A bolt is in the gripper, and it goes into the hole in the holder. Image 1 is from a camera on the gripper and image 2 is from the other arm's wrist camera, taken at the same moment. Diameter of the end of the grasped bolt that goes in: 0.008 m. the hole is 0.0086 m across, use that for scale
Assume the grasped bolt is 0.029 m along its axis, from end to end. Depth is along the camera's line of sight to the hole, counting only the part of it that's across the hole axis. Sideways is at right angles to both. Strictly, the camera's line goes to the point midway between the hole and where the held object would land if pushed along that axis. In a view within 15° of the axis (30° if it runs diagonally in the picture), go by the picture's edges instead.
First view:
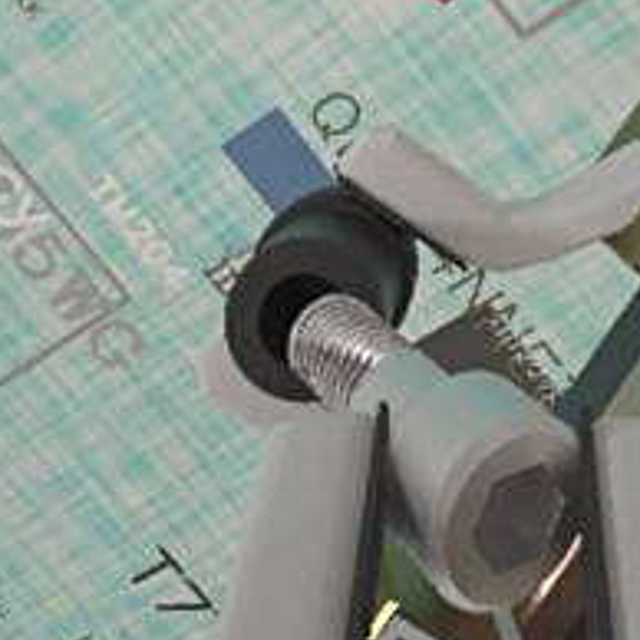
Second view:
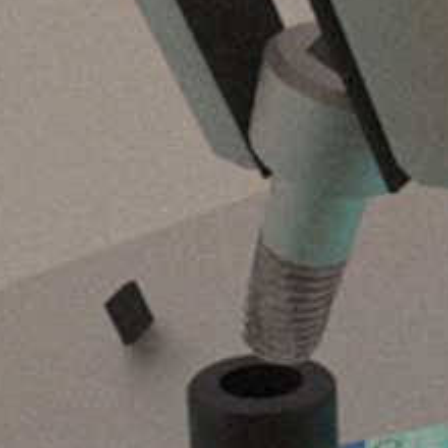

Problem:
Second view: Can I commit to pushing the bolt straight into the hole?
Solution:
No. Swing the bolt's rear end 11° left and 32° away from the camera, pivoting on its tip. Shift the bolt 2 mm left and 3 mm away from the camera. Then guide it straight in.
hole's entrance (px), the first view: (303, 320)
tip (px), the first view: (329, 337)
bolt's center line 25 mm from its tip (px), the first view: (482, 483)
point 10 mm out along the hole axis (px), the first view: (282, 353)
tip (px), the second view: (279, 331)
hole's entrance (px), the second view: (261, 380)
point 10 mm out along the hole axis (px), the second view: (257, 281)
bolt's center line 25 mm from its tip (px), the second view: (340, 109)
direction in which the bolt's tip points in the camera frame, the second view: [-0.16, 0.79, 0.59]
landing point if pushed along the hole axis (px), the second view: (282, 390)
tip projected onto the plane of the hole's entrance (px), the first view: (339, 319)

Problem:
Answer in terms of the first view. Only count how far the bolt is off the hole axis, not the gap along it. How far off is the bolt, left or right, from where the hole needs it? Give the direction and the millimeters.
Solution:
3 mm right

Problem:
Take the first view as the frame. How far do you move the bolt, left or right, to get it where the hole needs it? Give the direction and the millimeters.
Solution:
3 mm left
